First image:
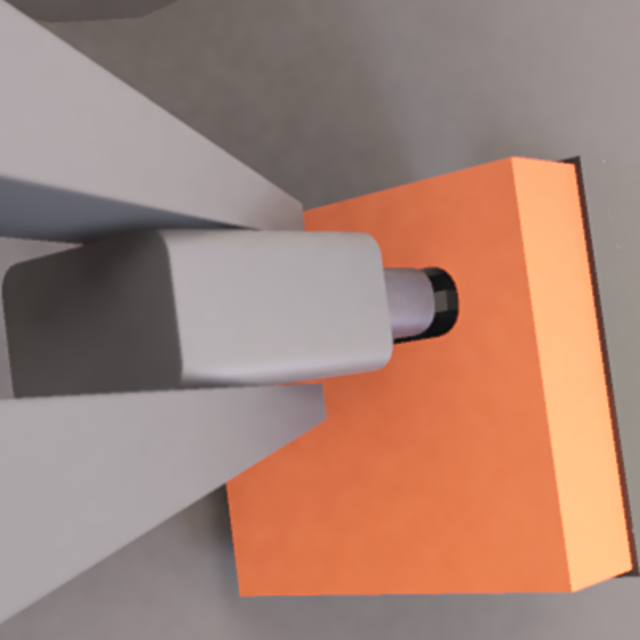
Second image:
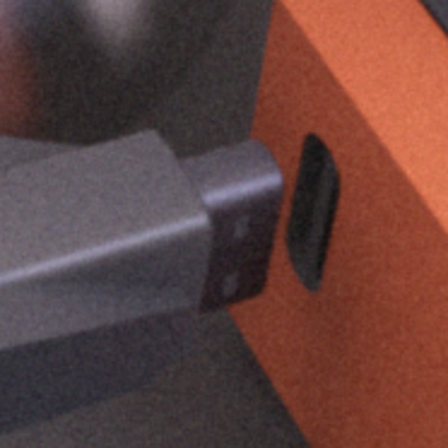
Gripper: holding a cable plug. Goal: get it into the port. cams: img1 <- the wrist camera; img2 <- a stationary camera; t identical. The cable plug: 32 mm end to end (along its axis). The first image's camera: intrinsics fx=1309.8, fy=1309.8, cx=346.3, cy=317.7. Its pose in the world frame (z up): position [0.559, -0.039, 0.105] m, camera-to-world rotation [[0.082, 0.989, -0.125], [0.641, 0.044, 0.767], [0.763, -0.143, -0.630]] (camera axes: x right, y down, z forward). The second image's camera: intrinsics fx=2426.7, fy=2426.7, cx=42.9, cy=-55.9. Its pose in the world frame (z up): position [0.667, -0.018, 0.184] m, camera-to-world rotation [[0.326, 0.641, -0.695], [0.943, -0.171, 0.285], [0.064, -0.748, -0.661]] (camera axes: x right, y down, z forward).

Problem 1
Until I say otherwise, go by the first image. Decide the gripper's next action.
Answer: Move the cable plug 1.5 mm farther from the camera. Then slide it straight in.
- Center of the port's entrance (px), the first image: [385, 310]
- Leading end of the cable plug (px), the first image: [362, 309]
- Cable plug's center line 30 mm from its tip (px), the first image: [112, 324]
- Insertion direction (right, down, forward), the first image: [0.63, -0.03, 0.77]
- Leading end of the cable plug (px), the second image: [259, 218]
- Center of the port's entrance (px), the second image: [312, 214]
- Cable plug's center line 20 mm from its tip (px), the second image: [46, 282]
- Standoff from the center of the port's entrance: 5.4 mm
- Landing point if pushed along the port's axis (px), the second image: [314, 202]
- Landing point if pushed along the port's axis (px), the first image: [397, 308]
